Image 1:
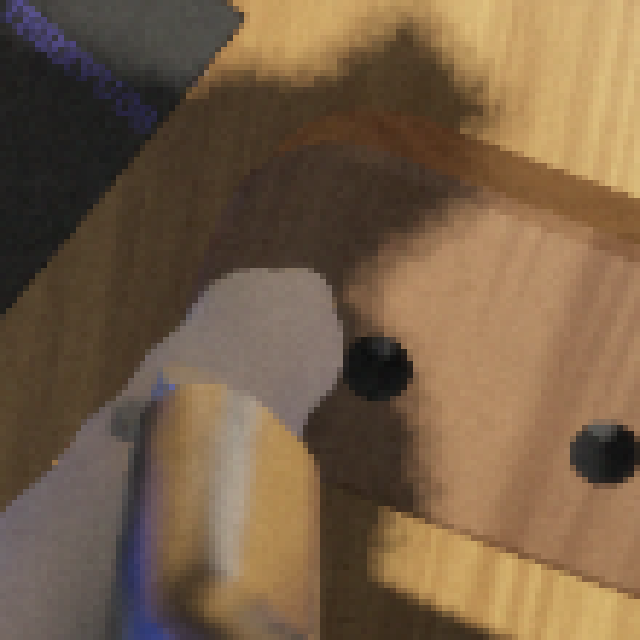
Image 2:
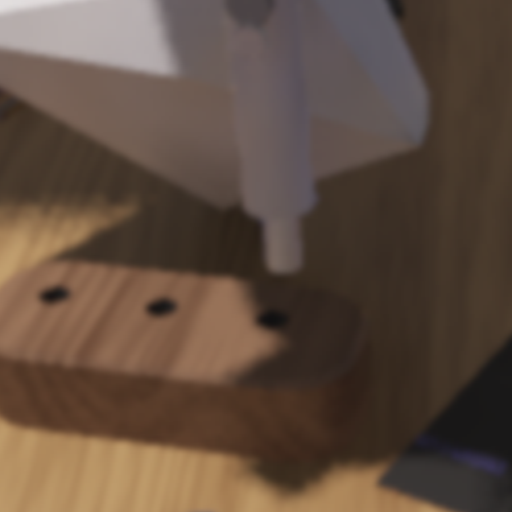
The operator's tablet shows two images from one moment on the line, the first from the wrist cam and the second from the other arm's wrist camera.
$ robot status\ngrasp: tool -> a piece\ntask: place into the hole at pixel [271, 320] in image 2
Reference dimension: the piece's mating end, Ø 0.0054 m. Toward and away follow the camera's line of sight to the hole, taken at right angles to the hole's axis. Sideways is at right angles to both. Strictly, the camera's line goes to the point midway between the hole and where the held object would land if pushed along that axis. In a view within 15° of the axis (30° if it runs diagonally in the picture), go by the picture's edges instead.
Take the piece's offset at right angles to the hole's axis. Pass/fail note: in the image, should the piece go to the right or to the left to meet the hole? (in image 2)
To the left
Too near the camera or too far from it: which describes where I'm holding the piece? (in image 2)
Too near the camera.
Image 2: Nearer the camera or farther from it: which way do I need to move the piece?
Farther from it.
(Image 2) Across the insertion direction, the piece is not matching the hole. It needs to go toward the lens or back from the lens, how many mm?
Back from the lens, 10 mm.
